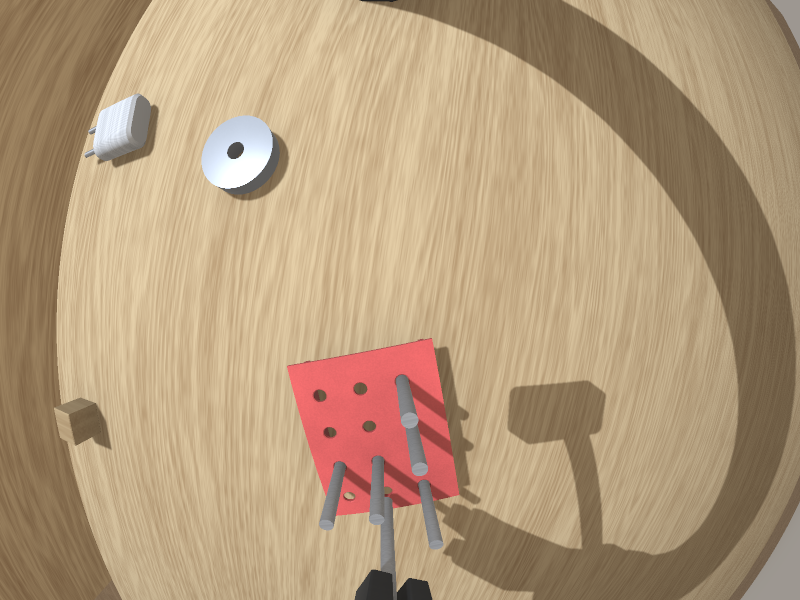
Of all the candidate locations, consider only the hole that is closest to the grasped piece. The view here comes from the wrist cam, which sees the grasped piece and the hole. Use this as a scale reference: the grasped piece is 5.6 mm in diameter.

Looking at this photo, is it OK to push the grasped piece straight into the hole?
Yes. It's lined up and straight, so push it straight in.

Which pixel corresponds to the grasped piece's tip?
[386, 501]

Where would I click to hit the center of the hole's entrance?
[386, 491]

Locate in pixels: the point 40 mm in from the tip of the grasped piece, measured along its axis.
[387, 557]

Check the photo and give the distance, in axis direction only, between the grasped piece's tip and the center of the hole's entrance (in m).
0.008 m

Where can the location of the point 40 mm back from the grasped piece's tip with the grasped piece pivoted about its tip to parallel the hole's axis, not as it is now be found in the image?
[387, 557]

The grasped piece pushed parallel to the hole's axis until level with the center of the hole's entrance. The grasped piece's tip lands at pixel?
[386, 492]

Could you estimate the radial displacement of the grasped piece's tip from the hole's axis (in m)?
0.000 m
